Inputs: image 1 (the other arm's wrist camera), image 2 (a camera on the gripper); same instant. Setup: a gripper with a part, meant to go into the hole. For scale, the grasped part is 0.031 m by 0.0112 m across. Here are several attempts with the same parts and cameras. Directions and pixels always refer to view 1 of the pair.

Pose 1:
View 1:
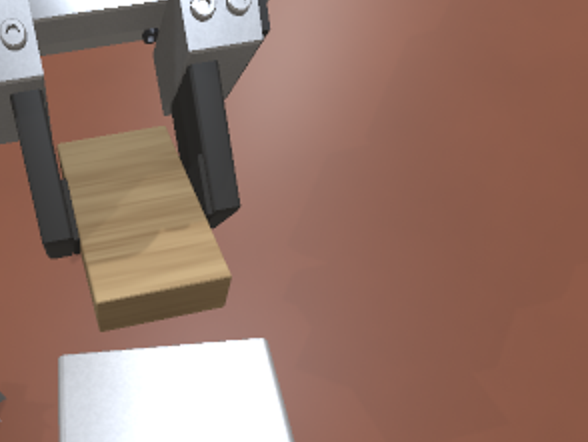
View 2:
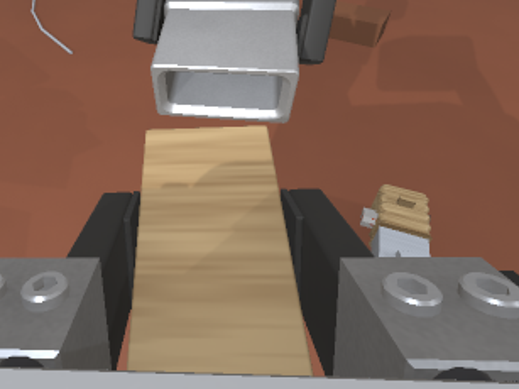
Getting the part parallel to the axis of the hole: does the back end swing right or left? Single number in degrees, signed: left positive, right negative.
-8
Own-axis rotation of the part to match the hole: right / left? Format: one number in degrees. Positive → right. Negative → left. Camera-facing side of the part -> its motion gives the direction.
0
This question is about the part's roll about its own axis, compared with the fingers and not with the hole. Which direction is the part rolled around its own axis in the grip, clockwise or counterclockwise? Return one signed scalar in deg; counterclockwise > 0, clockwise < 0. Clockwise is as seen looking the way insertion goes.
0

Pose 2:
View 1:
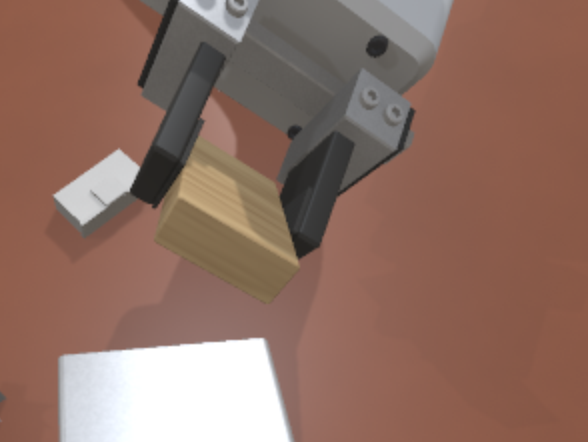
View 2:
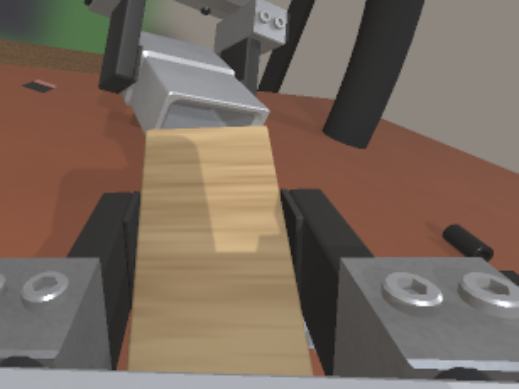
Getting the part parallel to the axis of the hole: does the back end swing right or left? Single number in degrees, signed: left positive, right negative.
8
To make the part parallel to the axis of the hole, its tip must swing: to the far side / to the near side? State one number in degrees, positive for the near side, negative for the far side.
-24
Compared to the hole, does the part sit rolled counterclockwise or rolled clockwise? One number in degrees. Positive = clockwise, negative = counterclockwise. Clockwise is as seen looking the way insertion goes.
-28
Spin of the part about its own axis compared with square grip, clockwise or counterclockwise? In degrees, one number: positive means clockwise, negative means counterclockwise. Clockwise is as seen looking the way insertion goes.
0

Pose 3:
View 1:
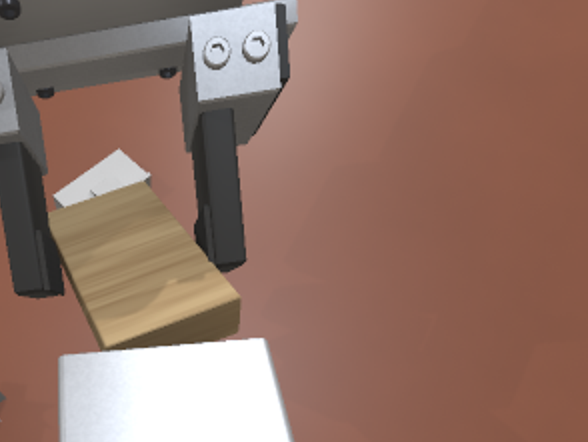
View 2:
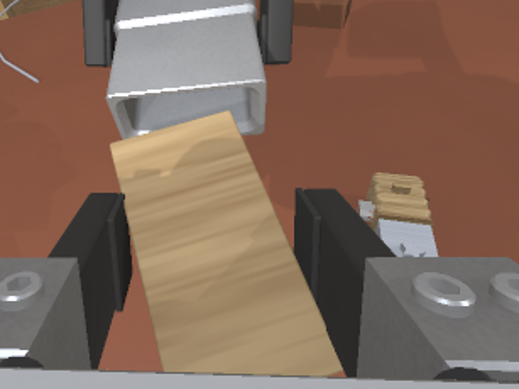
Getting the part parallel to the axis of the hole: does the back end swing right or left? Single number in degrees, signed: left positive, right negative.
-17
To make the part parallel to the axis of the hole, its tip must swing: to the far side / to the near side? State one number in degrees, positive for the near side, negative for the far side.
-10
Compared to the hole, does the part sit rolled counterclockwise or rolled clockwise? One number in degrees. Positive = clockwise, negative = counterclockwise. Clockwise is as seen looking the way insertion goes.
5
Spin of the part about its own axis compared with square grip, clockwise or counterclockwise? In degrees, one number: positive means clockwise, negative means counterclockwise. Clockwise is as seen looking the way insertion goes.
2
